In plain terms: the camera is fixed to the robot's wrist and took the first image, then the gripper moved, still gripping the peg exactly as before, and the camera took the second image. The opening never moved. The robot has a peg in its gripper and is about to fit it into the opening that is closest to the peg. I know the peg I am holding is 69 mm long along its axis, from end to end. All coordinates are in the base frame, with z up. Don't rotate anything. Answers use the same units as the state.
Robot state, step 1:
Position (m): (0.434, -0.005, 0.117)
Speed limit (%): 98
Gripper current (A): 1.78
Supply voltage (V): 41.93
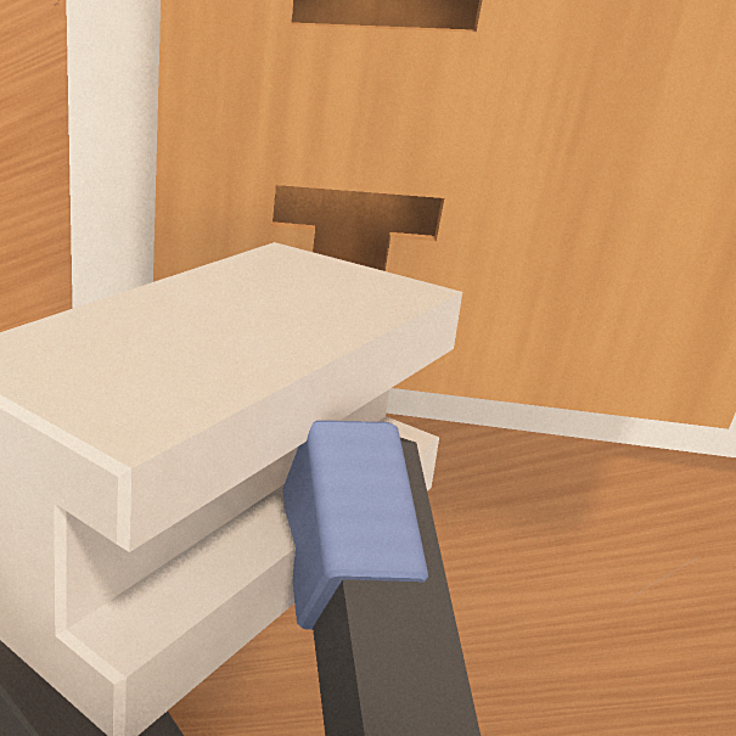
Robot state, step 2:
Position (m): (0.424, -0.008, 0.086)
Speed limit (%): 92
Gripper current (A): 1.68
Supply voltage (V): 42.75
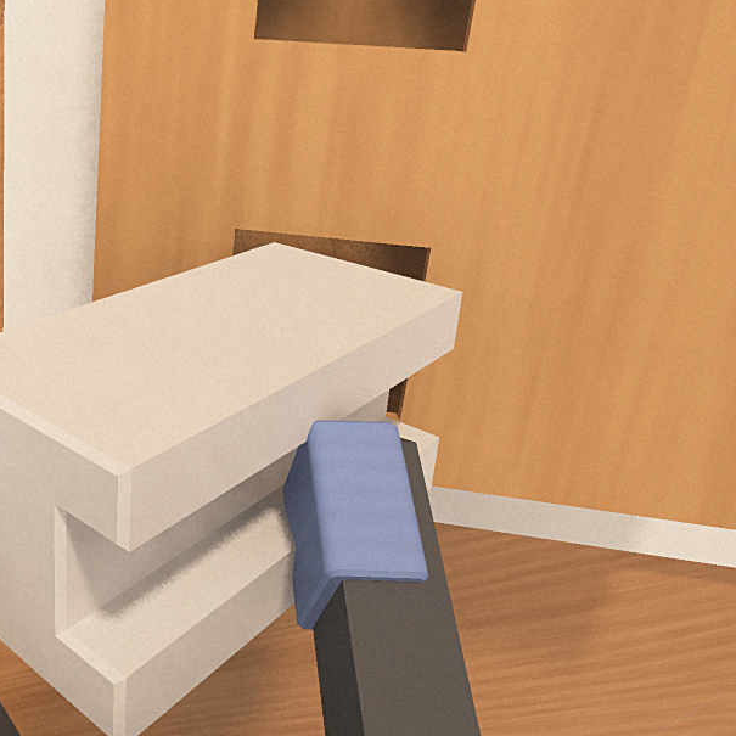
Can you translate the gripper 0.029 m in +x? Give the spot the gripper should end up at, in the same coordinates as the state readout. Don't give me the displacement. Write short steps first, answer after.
Now at (0.424, -0.008, 0.086)
Move by (0.029, 0.000, 0.000)
x: 0.424 + 0.029 = 0.453
y: -0.008 + 0.000 = -0.008
z: 0.086 + 0.000 = 0.086
Final answer: (0.453, -0.008, 0.086)
